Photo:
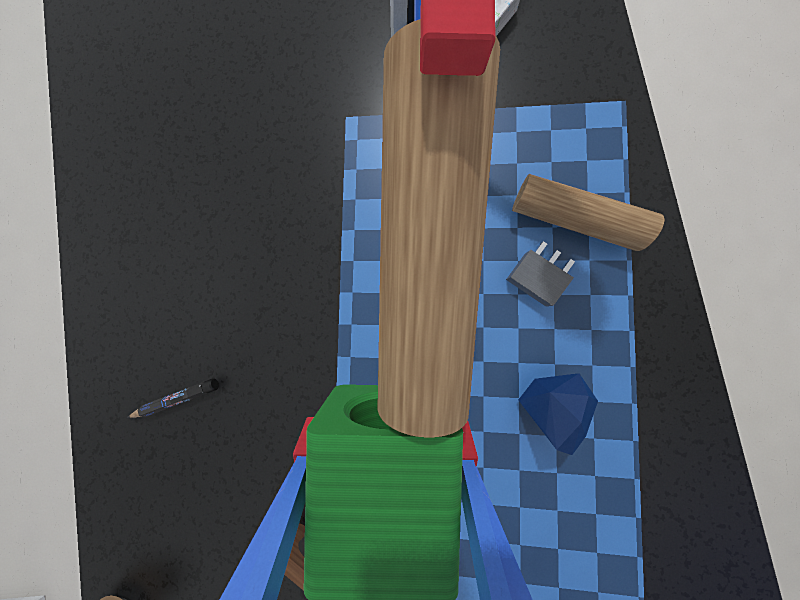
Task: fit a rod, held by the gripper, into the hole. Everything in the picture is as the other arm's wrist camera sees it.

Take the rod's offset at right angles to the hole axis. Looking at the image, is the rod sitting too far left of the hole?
No

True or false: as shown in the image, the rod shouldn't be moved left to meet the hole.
False

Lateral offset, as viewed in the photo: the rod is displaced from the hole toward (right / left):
Right

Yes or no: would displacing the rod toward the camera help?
No

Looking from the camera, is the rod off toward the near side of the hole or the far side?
Near side

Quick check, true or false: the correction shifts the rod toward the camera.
False

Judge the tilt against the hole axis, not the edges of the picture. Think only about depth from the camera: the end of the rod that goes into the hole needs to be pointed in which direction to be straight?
Toward the camera
